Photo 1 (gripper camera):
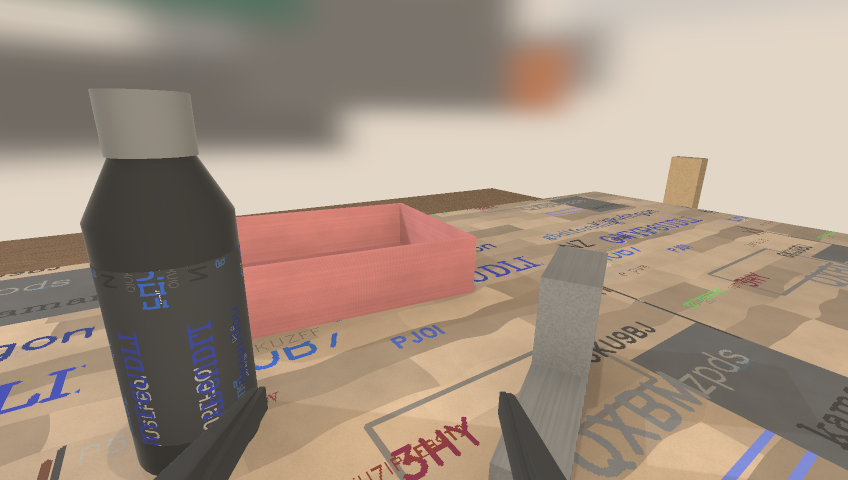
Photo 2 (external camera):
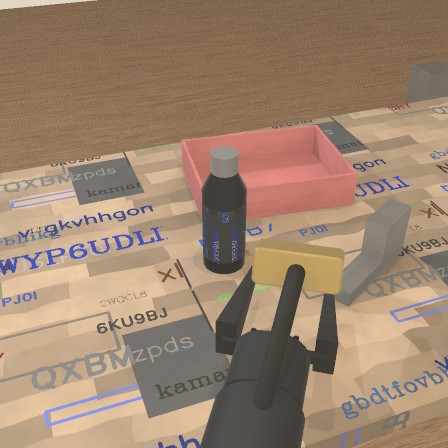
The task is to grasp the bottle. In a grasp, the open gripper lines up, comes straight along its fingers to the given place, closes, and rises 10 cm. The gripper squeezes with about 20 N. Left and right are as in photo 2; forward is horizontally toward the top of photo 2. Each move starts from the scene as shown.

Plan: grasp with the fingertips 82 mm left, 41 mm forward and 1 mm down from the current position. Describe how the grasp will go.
The fingers miss it, and close on air.

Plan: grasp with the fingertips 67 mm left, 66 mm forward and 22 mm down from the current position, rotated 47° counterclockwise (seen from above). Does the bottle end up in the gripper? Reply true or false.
true

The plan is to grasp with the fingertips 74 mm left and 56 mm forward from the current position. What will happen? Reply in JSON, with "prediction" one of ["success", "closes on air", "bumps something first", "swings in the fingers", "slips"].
{"prediction": "slips"}

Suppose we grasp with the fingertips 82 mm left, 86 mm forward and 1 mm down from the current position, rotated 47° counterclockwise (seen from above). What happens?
It's held firmly, and lifts cleanly.

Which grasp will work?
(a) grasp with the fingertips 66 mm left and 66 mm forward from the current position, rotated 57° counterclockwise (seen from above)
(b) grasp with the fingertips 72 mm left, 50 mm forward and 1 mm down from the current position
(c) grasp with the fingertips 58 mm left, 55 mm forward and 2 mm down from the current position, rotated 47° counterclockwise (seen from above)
(a)

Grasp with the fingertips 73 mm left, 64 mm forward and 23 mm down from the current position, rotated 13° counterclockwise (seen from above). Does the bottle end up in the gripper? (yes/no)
yes
